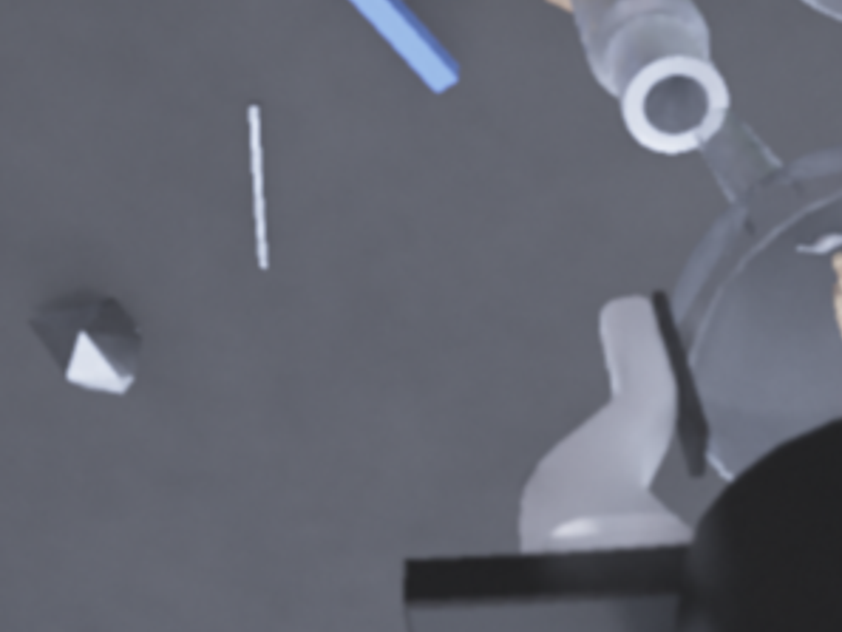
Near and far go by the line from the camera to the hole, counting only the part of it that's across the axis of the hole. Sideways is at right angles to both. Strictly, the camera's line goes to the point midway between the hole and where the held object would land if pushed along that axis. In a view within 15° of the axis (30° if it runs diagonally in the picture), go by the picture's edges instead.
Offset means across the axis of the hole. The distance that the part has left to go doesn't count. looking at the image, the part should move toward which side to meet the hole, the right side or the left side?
the left side
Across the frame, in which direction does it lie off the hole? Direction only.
right
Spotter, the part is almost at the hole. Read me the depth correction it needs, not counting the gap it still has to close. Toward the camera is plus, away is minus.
+3.5 mm
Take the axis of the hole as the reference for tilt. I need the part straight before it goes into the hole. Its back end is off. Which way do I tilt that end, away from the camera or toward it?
Away from the camera.
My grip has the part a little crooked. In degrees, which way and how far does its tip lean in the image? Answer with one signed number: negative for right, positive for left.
4.8°
